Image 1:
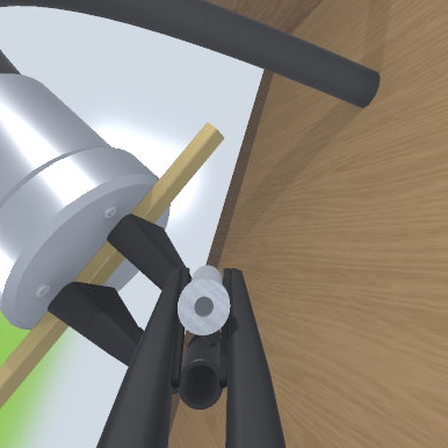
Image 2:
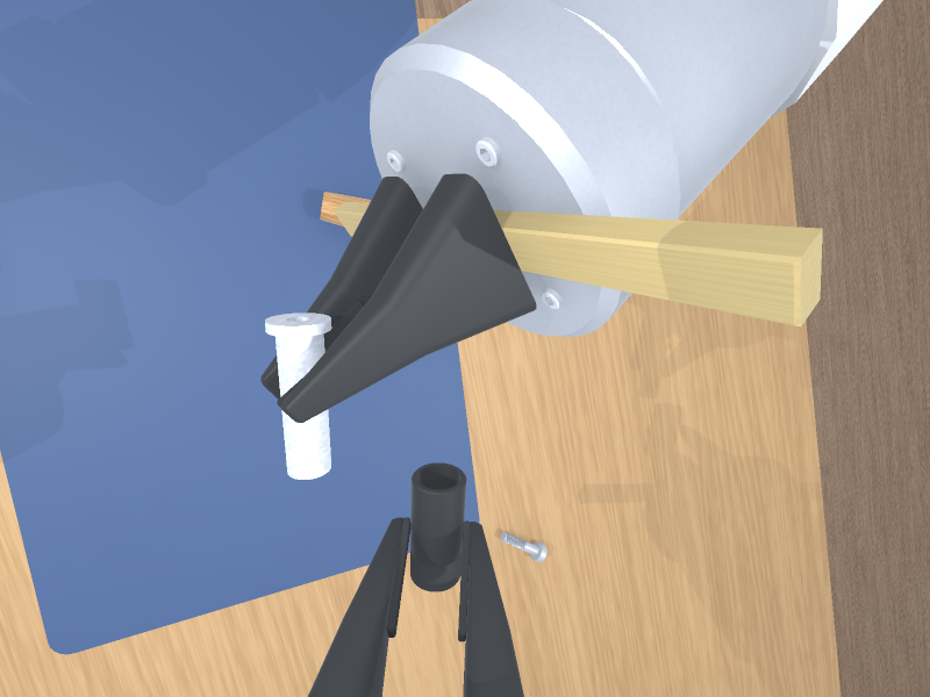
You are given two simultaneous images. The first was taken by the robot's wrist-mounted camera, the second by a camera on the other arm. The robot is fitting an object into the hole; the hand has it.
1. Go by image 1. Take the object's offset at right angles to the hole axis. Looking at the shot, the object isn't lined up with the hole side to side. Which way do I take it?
Left

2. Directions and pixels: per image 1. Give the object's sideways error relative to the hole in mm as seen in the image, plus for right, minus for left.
+1.8 mm

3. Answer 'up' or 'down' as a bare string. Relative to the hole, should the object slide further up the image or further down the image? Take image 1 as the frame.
down

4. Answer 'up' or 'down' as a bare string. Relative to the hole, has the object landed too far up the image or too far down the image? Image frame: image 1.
up

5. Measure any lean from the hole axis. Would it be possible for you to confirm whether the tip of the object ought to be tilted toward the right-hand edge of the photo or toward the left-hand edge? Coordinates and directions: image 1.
It ought to be tilted toward the right-hand edge.

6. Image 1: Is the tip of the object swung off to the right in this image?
No.
